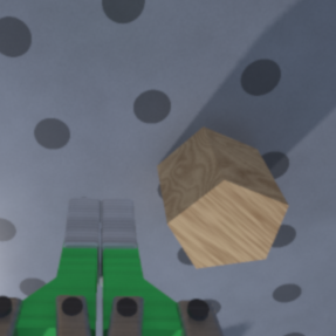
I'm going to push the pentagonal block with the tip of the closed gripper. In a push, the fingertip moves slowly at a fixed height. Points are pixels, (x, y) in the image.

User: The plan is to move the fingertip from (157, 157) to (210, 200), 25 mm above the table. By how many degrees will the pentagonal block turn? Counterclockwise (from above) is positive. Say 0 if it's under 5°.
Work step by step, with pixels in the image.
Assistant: In the image, it goes mostly right.
The center of mass is at (216, 197). Projected to the push's height, it's at (220, 208).
The push's line passes through the center of mass.
Pushing right, through the center of mass, slides it with almost no turn.
Answer: 0
